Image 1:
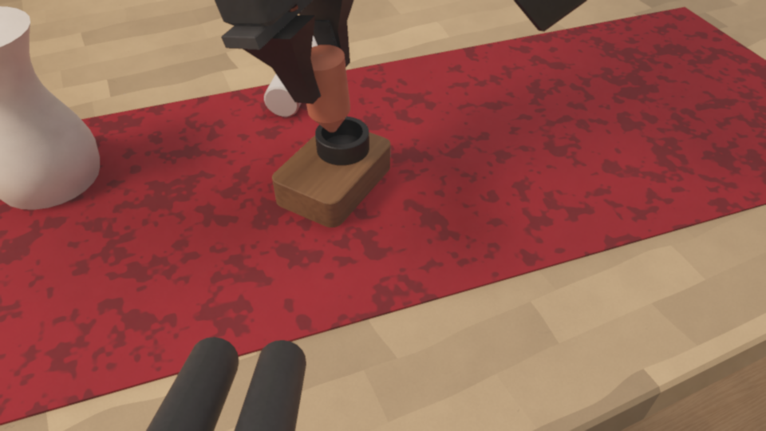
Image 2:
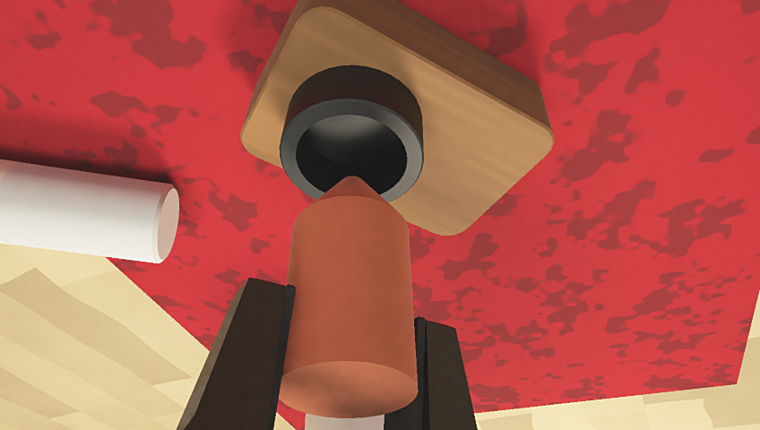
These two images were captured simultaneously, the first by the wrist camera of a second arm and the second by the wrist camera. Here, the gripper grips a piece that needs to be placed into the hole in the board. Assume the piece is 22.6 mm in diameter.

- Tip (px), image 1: [332, 129]
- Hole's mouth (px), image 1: [342, 131]
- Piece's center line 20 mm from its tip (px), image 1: [327, 99]
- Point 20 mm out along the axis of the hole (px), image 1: [340, 100]
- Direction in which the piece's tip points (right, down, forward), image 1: [0.06, 0.67, 0.74]
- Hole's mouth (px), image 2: [351, 160]
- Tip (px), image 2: [352, 183]
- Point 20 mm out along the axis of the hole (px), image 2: [344, 233]
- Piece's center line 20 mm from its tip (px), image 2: [350, 261]
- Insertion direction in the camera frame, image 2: [0.03, -0.73, 0.68]
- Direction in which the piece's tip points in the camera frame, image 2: [-0.01, -0.77, 0.64]
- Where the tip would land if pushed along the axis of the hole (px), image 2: [352, 178]
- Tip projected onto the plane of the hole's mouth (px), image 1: [332, 131]
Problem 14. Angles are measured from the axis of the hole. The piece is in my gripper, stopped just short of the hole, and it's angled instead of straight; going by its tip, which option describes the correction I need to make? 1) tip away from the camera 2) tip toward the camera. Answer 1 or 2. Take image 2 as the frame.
1
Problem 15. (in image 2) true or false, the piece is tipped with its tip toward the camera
true
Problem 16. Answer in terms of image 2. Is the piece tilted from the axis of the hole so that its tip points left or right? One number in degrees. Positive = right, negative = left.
-3
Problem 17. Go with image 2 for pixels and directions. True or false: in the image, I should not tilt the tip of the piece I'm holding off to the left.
True
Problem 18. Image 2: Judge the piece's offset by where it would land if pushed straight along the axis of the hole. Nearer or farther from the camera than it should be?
farther
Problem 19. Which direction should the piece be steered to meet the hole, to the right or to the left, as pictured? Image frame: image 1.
It should be steered to the right.
